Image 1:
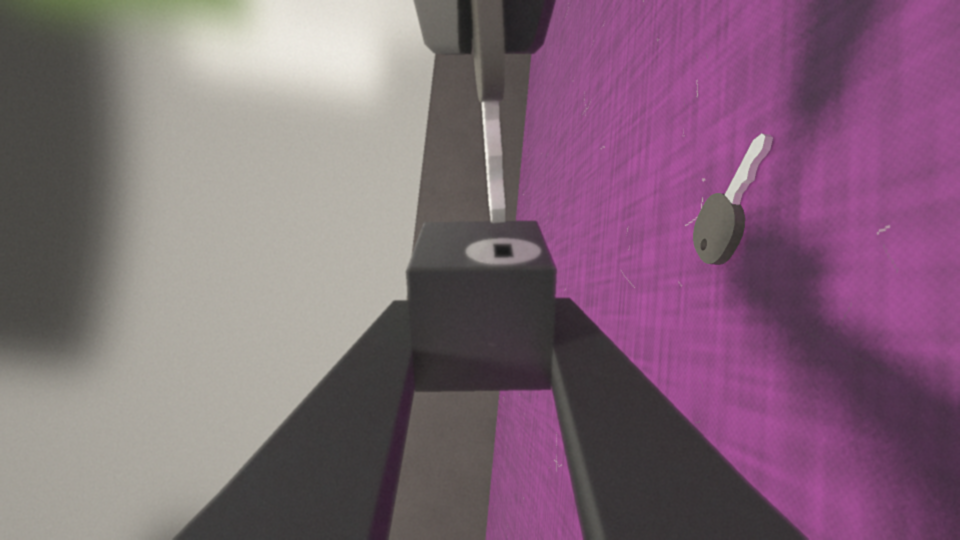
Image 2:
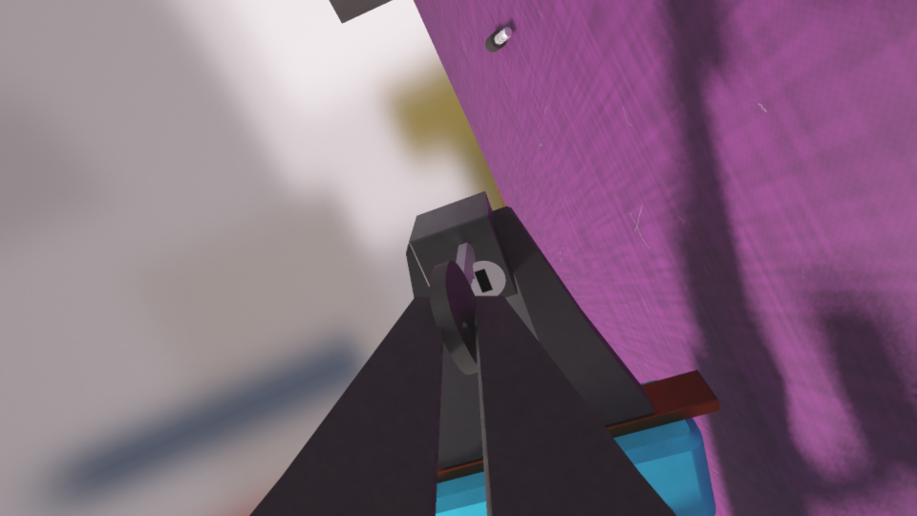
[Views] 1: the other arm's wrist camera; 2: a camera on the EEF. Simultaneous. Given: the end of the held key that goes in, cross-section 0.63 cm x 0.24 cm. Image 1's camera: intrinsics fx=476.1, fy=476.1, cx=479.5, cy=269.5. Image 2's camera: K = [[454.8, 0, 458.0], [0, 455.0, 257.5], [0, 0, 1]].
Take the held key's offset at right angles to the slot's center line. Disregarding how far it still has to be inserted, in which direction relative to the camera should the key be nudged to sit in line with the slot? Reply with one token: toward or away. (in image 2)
away

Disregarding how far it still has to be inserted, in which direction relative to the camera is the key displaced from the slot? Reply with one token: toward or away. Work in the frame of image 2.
toward

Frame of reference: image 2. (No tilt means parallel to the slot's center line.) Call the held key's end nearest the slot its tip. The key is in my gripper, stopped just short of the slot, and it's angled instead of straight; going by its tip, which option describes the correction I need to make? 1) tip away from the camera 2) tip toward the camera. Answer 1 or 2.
1

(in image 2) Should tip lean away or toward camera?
away

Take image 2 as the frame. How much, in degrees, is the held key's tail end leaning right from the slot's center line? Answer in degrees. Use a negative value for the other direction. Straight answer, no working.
-3

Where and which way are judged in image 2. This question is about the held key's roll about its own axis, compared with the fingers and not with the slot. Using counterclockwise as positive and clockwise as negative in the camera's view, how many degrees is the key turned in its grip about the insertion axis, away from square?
+23°
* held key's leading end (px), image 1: [498, 220]
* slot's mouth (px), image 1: [503, 250]
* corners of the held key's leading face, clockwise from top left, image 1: [491, 219], [504, 218], [505, 221], [492, 222]
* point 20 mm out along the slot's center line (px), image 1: [503, 124]
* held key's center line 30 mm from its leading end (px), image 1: [486, 42]
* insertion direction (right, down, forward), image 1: [0.02, 0.93, 0.37]
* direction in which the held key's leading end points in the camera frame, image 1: [0.08, 0.92, 0.39]
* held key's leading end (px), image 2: [468, 249]
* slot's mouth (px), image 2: [483, 280]
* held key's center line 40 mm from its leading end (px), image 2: [458, 340]
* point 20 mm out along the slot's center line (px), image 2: [486, 319]
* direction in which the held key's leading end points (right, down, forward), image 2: [0.07, -0.44, 0.89]
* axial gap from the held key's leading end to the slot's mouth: 1.8 mm
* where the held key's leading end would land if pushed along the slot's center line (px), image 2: [468, 246]
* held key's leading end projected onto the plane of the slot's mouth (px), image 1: [498, 230]

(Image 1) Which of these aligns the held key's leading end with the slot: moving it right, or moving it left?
right

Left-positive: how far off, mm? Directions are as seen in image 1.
0.9 mm
